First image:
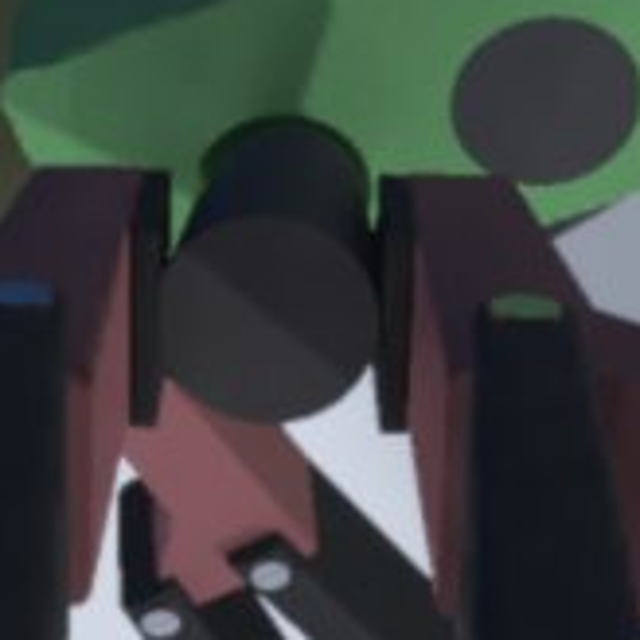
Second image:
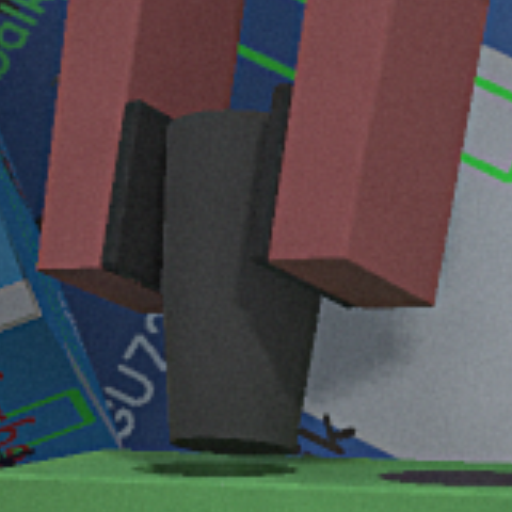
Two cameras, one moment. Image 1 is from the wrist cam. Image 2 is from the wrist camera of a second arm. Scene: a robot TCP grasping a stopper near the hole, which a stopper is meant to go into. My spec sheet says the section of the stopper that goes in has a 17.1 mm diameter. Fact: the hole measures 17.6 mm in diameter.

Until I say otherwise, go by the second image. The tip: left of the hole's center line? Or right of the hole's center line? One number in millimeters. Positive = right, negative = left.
+1.7
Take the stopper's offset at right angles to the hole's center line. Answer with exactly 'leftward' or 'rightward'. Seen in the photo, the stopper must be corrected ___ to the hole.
leftward
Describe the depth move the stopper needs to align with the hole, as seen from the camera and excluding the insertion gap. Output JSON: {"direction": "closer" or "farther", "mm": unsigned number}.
{"direction": "closer", "mm": 0.9}
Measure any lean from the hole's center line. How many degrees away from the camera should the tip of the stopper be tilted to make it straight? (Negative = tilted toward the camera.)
12°
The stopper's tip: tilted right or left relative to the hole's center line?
Left
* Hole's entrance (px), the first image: (281, 194)
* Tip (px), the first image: (289, 190)
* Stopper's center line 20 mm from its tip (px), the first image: (276, 263)
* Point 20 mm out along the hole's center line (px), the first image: (286, 307)
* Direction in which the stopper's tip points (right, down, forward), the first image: [0.09, -0.34, 0.94]
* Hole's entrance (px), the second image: (217, 469)
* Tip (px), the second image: (232, 447)
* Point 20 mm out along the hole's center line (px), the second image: (216, 278)
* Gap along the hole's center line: 2.3 mm
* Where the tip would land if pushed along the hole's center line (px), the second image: (232, 468)
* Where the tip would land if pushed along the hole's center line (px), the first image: (289, 178)
